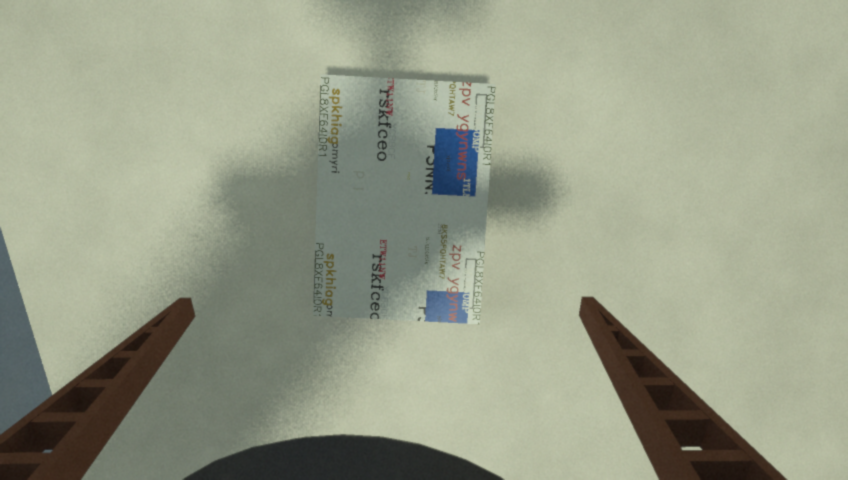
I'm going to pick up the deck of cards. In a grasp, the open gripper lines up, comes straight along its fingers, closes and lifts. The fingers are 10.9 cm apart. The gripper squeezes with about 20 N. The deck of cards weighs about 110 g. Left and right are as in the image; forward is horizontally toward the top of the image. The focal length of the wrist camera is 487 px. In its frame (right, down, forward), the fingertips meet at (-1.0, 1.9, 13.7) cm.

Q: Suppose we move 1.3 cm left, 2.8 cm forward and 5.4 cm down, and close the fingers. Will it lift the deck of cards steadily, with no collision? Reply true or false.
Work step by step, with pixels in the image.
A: Open fingertips: (221, 202) and (503, 201)
Their height above the table: 3.0 cm
Way in: clear.
Between the pads: nothing. They close 1.0 cm short of it.
Answer: false
